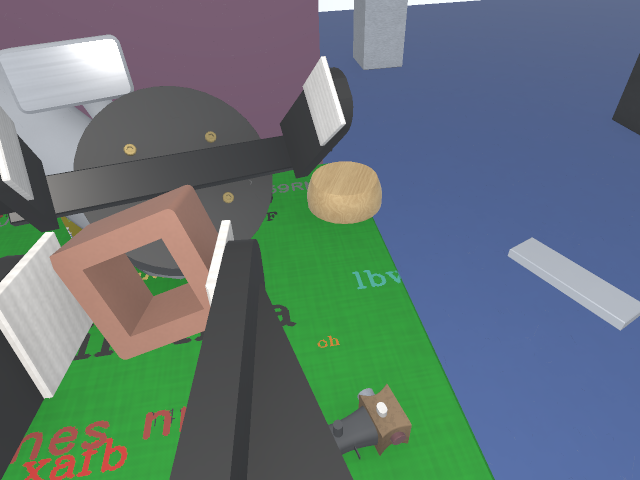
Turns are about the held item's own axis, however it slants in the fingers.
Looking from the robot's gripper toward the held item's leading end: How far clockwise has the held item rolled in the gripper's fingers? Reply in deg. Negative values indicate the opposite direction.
-18.5
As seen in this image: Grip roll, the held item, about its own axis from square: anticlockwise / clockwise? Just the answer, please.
anticlockwise
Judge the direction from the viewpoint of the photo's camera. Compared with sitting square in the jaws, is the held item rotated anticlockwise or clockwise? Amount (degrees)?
anticlockwise, 18.5 deg
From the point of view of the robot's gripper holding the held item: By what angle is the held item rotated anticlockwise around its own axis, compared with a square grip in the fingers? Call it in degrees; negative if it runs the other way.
18.5
